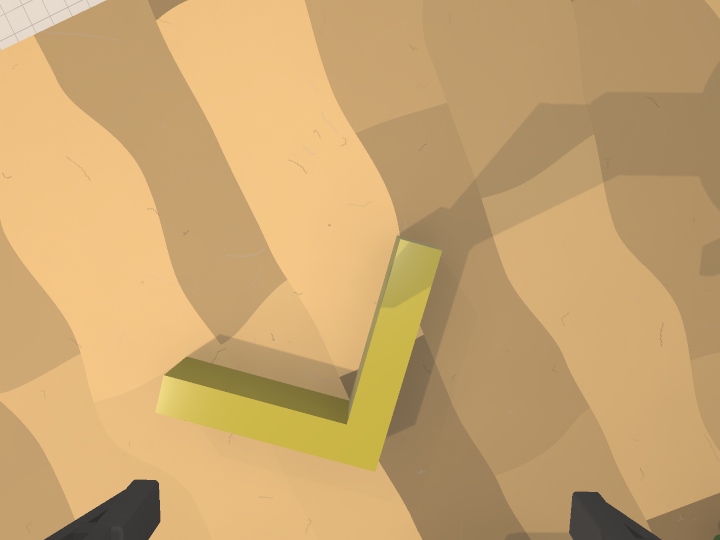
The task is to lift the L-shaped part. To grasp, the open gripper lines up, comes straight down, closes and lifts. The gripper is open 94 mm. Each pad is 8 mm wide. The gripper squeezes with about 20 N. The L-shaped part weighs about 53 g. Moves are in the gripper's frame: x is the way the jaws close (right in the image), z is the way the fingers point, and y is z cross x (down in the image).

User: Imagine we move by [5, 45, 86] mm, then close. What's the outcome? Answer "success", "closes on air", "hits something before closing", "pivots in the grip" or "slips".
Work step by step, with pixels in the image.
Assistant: Open fingertips: [266, 469] and [484, 475]
Their height above the table: 7 mm
Way in: clear.
Between the pads: nothing. They close 6 mm to the side of it.
Answer: closes on air

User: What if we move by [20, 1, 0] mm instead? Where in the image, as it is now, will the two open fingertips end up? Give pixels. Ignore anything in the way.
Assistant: [246, 509] and [657, 520]

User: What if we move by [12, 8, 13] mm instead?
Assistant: [228, 498] and [592, 508]

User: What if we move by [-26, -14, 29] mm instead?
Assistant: [114, 389] and [437, 397]
